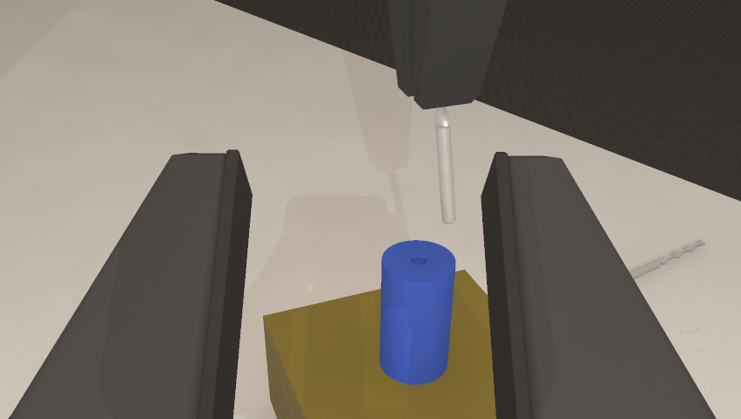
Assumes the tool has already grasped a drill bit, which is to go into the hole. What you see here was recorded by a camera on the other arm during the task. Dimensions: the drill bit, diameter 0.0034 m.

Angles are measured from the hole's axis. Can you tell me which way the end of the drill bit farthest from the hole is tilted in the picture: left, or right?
Left
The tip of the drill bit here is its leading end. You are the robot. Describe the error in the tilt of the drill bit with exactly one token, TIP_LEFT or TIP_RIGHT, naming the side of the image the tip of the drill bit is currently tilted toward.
TIP_RIGHT
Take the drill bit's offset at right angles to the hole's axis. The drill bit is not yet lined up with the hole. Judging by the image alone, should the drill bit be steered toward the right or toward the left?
Toward the left
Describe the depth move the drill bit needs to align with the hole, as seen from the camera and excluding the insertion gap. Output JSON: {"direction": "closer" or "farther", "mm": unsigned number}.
{"direction": "closer", "mm": 4.0}
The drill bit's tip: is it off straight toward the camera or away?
Toward, by 12°.
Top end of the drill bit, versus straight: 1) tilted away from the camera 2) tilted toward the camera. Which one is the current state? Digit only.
1
